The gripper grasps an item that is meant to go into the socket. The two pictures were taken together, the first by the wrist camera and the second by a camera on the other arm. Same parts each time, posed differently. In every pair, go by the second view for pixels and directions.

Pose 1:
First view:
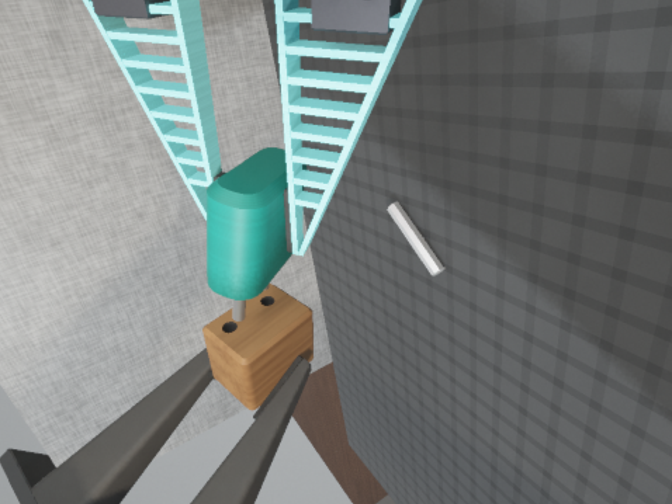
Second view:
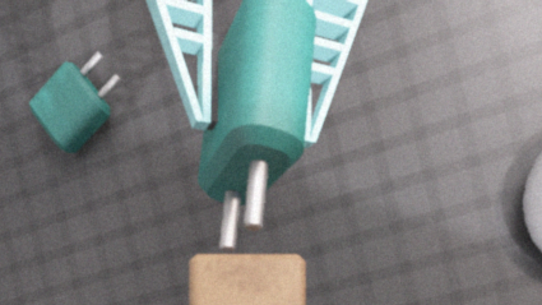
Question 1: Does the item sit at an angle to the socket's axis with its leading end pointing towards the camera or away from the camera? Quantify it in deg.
6° towards

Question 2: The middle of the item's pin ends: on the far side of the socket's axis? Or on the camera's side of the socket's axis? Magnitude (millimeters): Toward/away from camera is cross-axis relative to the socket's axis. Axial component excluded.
0.3 mm to the far side
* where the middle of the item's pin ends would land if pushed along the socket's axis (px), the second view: (238, 267)

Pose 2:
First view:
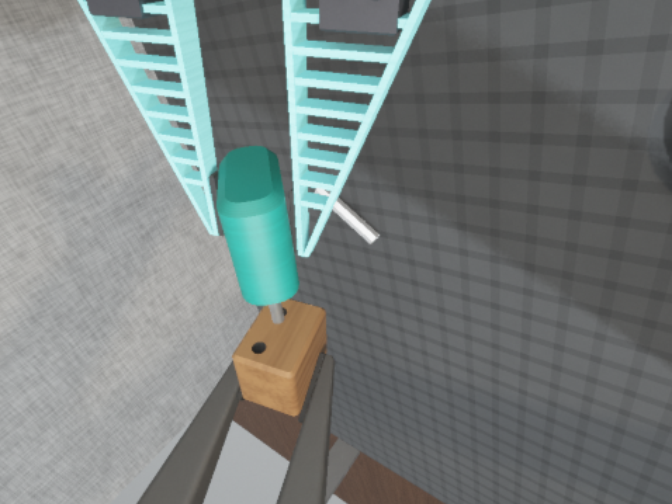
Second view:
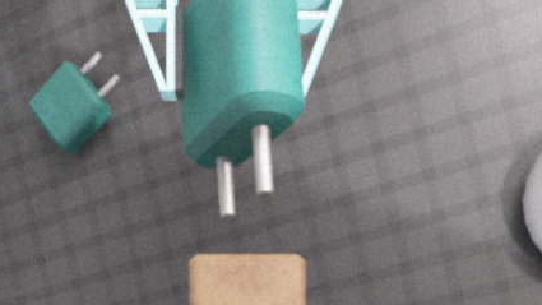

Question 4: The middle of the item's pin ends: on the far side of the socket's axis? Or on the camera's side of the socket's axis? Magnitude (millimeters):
1.7 mm to the far side
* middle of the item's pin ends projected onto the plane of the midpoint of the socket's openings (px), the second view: (245, 268)

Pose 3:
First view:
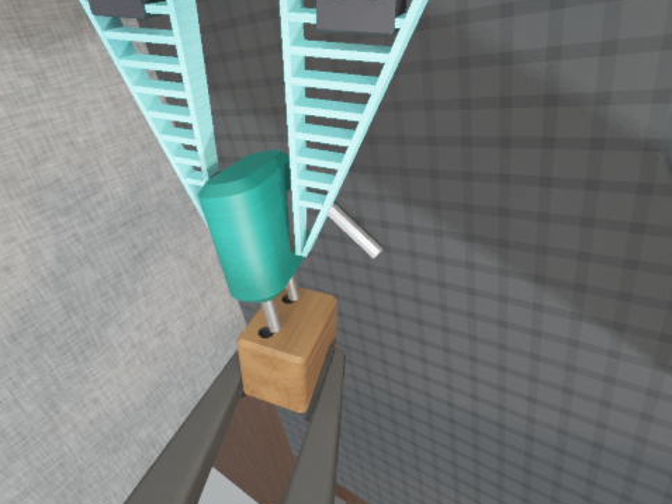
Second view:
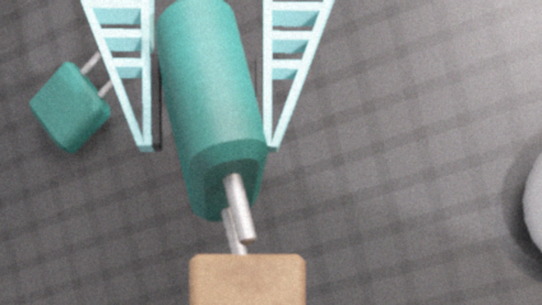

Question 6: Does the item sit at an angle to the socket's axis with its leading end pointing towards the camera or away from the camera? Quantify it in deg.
5° towards

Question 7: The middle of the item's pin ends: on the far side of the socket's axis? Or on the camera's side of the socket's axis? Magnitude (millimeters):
1.0 mm to the camera's side
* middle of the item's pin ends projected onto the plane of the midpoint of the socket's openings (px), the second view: (245, 266)

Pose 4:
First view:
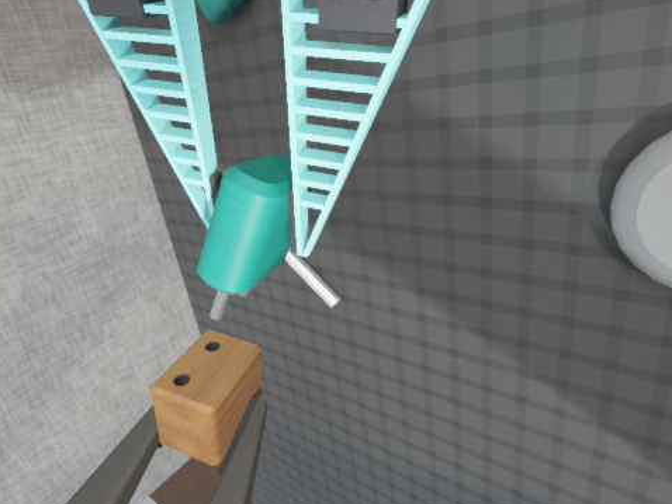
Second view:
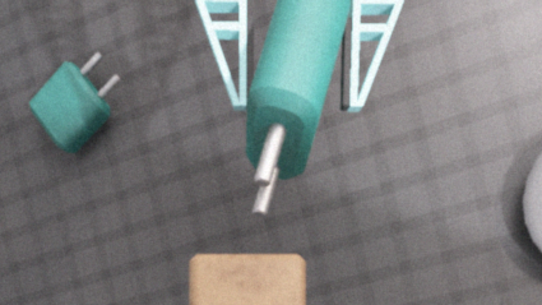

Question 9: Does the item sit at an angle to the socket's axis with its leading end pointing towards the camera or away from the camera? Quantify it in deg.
7° towards

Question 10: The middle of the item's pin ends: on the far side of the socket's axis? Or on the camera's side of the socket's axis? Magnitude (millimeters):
11.6 mm to the far side
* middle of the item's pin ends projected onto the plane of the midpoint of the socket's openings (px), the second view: (260, 275)

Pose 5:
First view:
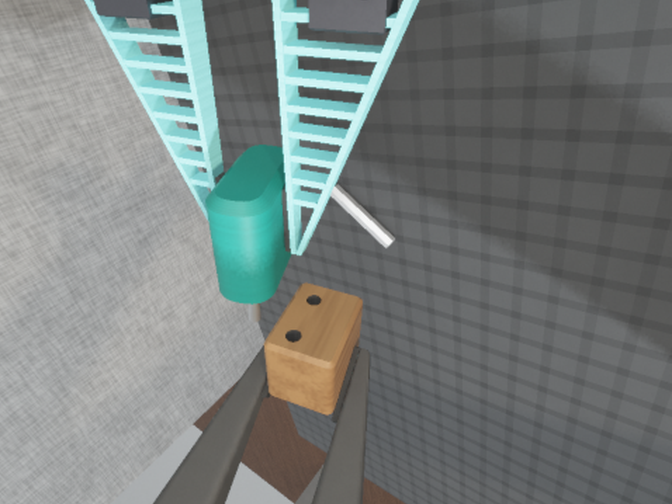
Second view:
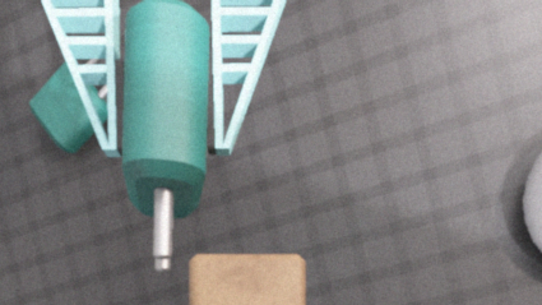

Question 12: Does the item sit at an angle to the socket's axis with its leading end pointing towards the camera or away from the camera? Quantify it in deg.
1° away

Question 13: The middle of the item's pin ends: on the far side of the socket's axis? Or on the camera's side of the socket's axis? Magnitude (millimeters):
3.2 mm to the far side
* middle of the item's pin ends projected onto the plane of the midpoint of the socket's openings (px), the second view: (162, 268)
